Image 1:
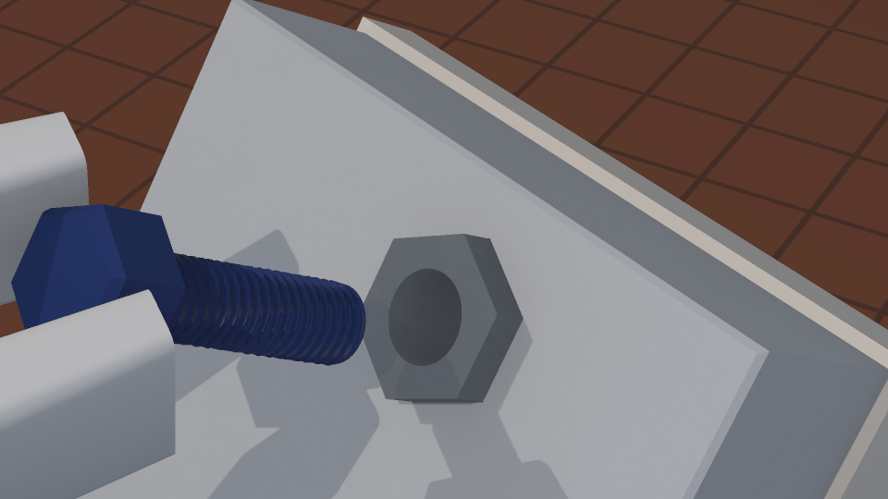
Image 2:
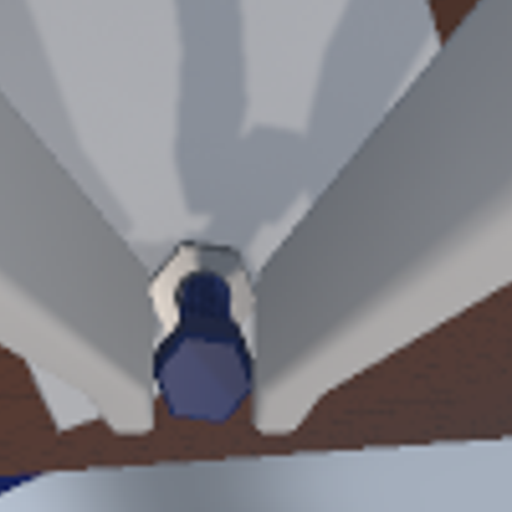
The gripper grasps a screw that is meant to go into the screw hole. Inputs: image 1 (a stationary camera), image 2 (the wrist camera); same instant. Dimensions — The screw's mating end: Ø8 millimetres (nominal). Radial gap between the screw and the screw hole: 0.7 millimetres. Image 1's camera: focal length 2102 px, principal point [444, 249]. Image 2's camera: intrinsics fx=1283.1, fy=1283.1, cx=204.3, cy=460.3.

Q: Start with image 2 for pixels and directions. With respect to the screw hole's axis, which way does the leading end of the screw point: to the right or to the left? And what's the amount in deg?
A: 0 degrees
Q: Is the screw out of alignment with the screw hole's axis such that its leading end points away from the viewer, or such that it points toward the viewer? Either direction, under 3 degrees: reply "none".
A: none
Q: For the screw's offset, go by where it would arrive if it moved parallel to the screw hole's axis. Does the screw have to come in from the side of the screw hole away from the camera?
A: No
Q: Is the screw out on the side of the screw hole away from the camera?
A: No
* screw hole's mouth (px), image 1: [424, 317]
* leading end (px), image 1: [336, 324]
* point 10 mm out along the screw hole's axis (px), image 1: [352, 306]
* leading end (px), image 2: [205, 297]
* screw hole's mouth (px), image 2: [203, 297]
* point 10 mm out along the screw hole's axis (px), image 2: [203, 316]
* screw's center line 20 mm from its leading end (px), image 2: [205, 343]
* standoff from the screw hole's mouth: 9.3 mm
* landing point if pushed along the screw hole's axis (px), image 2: [205, 279]
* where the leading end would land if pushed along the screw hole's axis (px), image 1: [403, 333]
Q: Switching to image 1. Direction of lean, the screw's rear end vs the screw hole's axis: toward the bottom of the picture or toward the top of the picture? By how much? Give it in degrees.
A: up, 1 degree
